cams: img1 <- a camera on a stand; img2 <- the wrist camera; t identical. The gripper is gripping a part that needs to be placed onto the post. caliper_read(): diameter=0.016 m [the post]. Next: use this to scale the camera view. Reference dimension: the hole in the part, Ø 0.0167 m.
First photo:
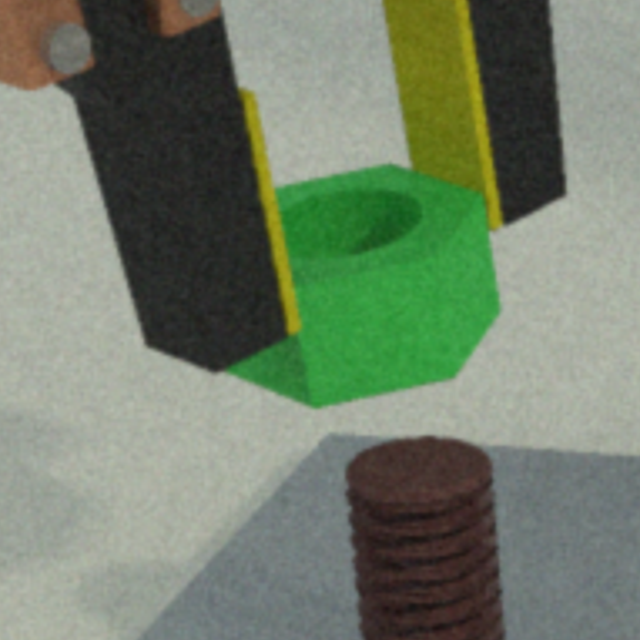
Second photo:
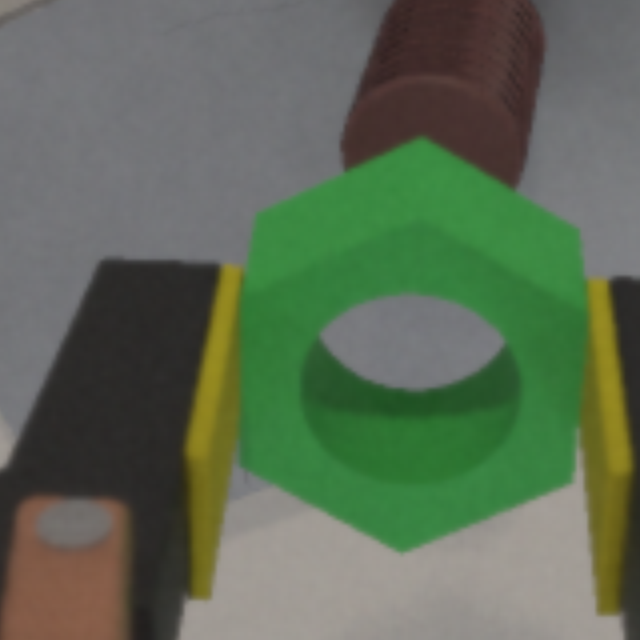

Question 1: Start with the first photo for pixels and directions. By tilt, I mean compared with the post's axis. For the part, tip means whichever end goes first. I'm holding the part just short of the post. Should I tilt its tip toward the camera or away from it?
Toward the camera.
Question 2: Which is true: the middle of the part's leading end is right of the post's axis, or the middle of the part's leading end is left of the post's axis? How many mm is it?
4 mm left
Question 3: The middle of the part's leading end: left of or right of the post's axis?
Left
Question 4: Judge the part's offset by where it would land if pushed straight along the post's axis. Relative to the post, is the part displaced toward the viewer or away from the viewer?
Away from the viewer
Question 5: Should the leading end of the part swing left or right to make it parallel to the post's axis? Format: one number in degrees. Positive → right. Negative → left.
-4.7
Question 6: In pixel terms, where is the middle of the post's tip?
(417, 463)
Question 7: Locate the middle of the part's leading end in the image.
(363, 343)
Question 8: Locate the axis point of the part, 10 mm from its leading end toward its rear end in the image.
(347, 255)
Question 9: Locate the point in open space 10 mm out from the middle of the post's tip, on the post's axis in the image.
(409, 374)
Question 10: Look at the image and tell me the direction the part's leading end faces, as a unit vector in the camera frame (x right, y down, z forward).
[0.12, 0.83, 0.55]
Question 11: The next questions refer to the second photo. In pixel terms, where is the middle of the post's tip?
(430, 160)
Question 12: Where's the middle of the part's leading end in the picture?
(413, 300)
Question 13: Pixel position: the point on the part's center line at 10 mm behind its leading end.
(411, 366)
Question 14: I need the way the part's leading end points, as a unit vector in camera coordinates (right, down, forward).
[0.03, -0.41, 0.91]
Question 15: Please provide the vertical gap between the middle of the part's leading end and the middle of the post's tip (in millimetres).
12
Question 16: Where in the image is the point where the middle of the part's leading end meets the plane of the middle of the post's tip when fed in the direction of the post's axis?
(430, 233)
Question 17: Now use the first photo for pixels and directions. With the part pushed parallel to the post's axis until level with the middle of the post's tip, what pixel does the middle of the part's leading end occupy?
(373, 447)
